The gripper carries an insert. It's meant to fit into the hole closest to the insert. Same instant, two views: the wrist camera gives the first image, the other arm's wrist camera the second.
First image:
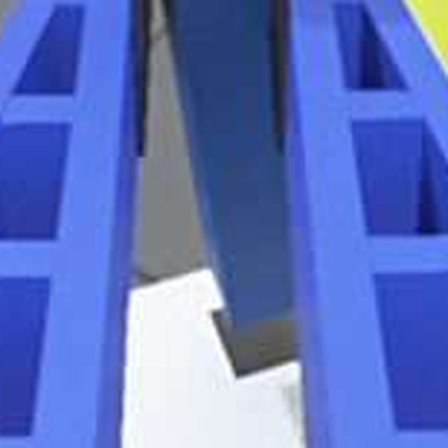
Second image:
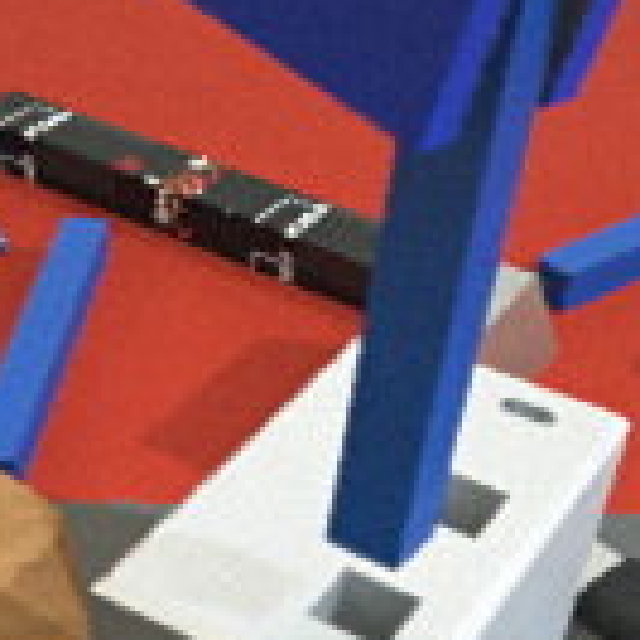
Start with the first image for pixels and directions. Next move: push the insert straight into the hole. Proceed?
Not yet. Tilt the insert's top 5° right and 2° to the far side, pivoting on its bottom. Turn it 3° counterclockwise, as seen from its top. Shift the insert 0.5 mm right. Then guide it straight in.
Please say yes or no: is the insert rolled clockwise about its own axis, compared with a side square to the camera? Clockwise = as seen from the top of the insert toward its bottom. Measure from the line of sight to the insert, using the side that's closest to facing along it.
No
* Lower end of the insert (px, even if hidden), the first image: x=257, y=289
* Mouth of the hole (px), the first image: x=261, y=332
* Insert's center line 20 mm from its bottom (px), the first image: x=241, y=182
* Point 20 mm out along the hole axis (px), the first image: x=262, y=226
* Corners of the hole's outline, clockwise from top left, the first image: x=206, y=310, x=286, y=286, x=317, y=355, x=235, y=380
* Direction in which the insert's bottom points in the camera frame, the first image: [0.09, 0.71, 0.70]
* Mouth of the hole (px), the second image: x=365, y=607
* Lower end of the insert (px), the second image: x=378, y=542
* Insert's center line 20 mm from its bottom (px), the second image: x=414, y=373
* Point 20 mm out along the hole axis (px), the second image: x=391, y=458
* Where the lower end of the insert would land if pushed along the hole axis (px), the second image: x=367, y=604
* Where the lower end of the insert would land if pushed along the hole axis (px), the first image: x=257, y=333
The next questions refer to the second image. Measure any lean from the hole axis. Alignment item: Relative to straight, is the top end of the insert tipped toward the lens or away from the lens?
The top end is tipped 5° away from the lens.
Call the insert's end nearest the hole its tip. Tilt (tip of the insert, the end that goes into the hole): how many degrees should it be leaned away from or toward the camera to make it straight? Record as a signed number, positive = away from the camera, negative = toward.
5°
